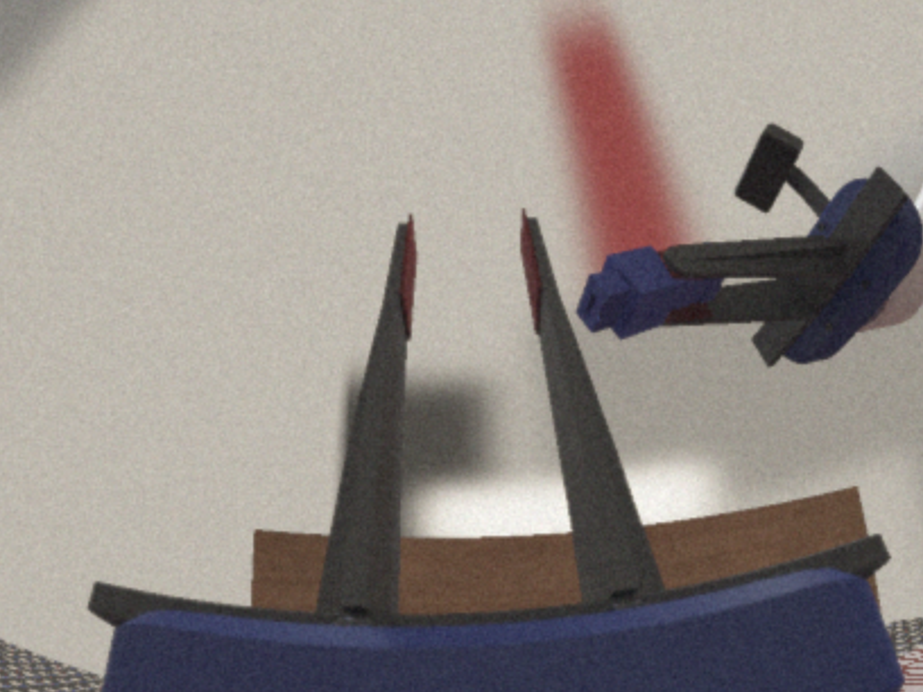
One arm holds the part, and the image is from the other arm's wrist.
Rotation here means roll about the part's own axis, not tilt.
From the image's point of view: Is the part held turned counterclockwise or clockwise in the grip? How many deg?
Counterclockwise, 5°
